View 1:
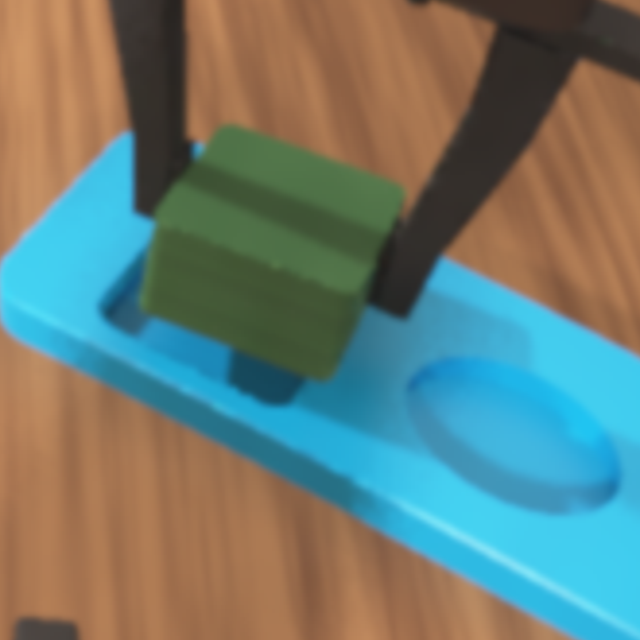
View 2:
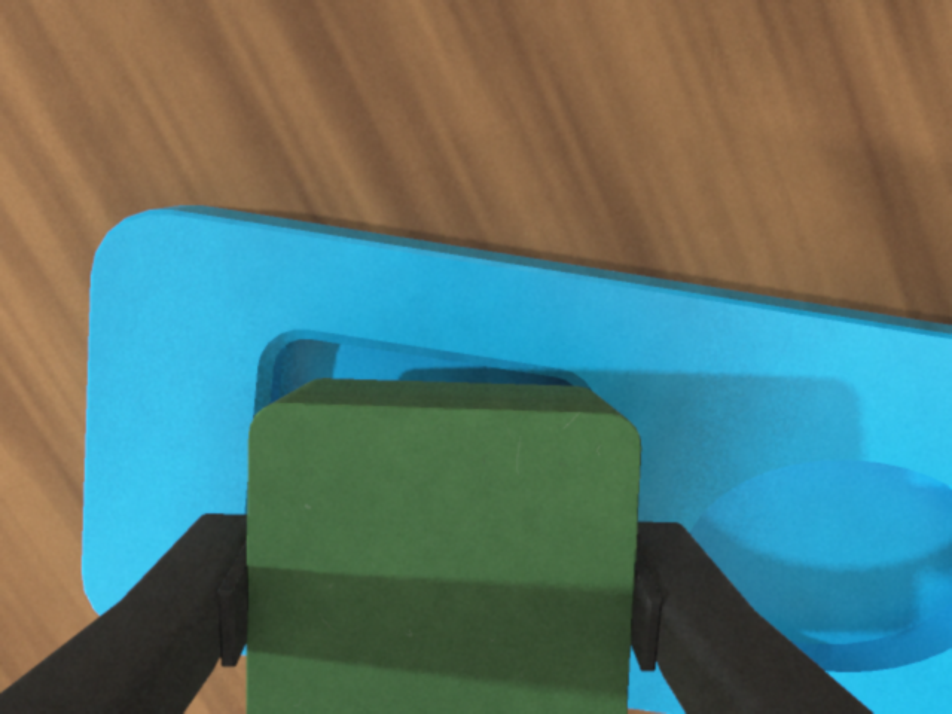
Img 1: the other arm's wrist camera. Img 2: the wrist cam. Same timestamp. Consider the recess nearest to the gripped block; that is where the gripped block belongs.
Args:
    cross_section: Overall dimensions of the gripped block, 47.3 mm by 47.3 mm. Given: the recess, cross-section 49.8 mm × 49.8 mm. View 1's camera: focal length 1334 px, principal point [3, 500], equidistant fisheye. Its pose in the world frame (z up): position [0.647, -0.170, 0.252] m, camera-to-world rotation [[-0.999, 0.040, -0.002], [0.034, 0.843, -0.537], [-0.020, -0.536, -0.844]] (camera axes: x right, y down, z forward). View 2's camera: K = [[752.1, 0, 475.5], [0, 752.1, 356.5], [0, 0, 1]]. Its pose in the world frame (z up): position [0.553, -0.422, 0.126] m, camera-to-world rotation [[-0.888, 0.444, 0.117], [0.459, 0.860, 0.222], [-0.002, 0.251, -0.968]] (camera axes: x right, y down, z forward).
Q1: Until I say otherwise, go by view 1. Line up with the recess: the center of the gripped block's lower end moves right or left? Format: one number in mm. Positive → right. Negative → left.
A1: -5.6
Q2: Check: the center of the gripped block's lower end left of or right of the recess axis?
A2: Right
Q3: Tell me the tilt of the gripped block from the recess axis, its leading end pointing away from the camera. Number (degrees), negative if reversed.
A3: -9
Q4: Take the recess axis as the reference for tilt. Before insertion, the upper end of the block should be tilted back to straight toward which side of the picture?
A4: Left
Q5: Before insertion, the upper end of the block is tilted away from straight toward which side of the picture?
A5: Right
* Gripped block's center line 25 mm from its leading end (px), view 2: [441, 595]
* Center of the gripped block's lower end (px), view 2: [446, 531]
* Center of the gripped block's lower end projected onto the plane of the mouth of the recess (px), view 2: [447, 515]
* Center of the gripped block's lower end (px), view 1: [264, 290]
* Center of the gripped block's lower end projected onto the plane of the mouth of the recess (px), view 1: [261, 305]
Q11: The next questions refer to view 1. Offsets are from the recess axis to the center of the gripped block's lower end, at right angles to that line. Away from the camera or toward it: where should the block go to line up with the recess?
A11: Away from it
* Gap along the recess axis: 5.5 mm
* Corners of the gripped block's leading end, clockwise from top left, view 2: [297, 376], [604, 386], [589, 680], [293, 672]
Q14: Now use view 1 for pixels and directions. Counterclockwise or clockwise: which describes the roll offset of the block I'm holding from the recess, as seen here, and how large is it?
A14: Counterclockwise, 7°.
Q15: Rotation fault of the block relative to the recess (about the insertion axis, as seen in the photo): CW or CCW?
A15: CCW
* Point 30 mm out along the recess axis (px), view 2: [391, 613]
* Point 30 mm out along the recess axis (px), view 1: [255, 204]
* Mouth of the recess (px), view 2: [411, 506]
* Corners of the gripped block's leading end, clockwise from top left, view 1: [206, 206], [383, 272], [329, 387], [133, 310]
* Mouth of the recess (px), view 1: [239, 293]
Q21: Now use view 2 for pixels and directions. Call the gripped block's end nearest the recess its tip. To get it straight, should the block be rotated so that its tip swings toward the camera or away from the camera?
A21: Toward the camera
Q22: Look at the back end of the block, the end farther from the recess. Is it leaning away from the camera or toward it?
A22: Toward it
